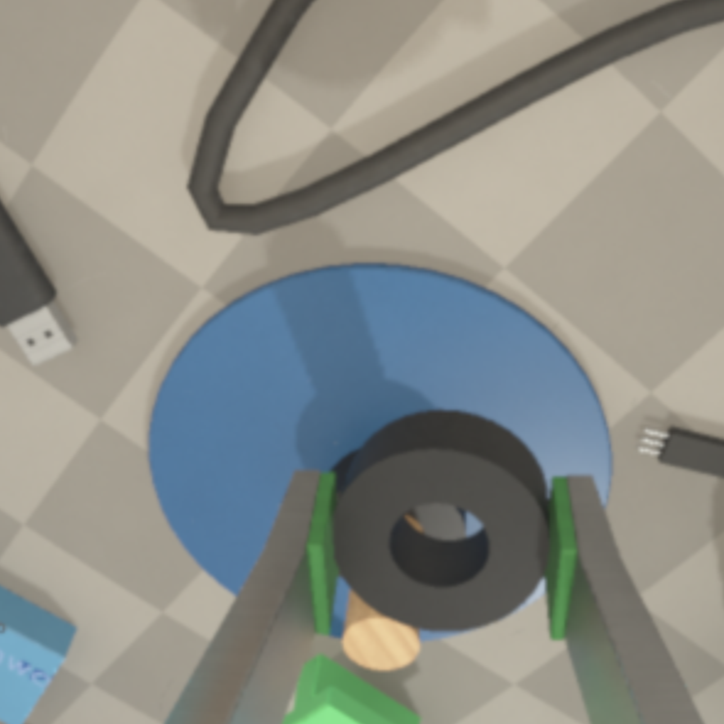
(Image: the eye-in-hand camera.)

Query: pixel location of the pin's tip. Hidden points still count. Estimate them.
(381, 644)
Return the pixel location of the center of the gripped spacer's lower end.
(446, 500)
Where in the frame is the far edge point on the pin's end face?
(380, 669)
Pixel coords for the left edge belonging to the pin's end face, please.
(342, 642)
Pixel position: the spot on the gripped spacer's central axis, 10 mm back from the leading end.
(441, 532)
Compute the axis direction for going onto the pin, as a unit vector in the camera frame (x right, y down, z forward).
[0.06, -0.54, 0.84]
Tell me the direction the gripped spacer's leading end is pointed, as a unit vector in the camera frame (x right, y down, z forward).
[0.14, -0.44, 0.89]
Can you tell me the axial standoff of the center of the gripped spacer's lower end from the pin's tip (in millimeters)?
4.3 mm
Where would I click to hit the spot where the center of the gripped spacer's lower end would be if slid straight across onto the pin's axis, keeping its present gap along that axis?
(379, 660)
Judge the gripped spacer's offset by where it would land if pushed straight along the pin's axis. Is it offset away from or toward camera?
Toward
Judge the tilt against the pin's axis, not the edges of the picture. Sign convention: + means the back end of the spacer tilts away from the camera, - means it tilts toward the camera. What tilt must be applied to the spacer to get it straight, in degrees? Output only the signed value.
+7
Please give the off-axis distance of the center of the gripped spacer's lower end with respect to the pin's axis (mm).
43.0 mm
